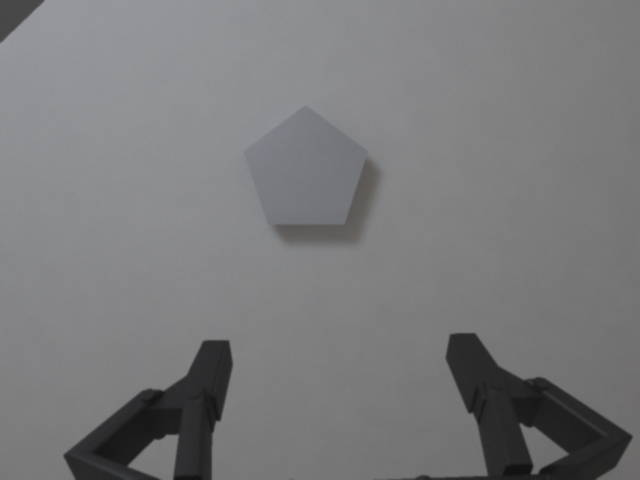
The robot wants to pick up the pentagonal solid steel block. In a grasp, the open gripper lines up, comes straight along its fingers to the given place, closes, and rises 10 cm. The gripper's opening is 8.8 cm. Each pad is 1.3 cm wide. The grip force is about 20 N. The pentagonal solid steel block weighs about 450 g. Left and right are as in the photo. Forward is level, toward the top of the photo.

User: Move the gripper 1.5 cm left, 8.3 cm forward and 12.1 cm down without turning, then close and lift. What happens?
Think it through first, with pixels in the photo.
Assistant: Open fingertips: (243, 176) and (369, 173)
Their height above the table: 0.6 cm
Way in: clear.
The fingers overlap it by 1.0 cm from their tips.
Width at the pads: 7.8 cm
Once gripped, the pads press on it about 20° from head-on.
Weight: about 450 g
Center of mass: (306, 172)
The pads can hold that.
Answer: It's held firmly, and lifts cleanly.

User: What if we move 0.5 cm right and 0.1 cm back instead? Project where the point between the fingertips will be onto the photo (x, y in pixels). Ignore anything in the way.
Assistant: (351, 350)

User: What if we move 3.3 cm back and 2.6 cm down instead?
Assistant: (335, 397)
